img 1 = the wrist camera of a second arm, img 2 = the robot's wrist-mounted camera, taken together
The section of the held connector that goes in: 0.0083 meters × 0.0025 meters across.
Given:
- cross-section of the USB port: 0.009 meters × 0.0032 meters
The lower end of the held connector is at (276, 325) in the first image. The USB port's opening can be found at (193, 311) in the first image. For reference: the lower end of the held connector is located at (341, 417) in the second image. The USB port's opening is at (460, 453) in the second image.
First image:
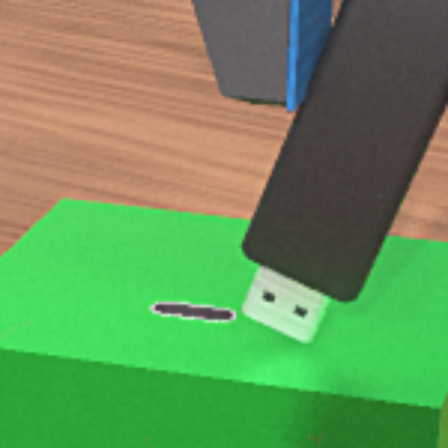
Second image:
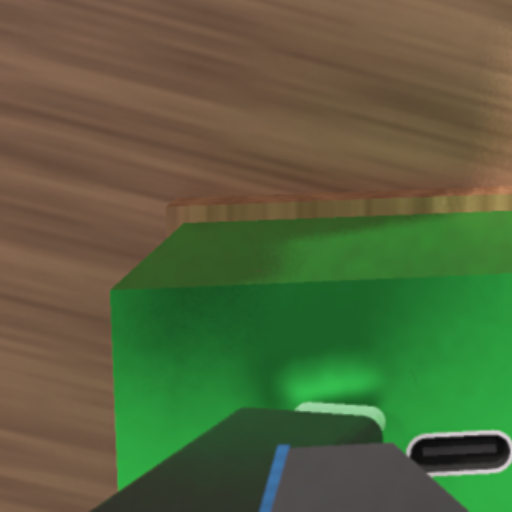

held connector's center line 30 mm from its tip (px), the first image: (385, 76)
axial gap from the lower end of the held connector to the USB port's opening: 1.5 mm
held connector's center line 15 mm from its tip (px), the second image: (264, 484)
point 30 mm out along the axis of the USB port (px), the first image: (199, 44)
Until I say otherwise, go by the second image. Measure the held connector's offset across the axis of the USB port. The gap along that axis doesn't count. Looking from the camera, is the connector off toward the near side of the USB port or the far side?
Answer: Near side
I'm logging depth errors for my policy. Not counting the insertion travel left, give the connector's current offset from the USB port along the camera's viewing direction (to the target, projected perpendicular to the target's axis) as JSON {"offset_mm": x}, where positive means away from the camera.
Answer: {"offset_mm": -4.2}
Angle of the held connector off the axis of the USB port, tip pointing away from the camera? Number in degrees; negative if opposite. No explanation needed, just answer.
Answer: 0
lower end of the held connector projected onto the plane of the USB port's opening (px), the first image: (275, 338)
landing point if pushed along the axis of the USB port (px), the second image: (342, 411)
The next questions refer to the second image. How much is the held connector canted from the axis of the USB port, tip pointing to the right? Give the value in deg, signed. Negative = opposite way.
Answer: +20
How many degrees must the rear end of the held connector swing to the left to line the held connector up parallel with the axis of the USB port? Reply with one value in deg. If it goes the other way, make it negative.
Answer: -20
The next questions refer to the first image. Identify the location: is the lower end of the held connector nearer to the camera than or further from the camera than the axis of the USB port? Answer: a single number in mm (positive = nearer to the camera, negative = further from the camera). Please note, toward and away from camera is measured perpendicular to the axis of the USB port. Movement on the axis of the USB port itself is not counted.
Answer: +6.7
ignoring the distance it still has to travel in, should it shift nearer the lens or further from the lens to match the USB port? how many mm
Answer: further from the lens, 6.7 mm
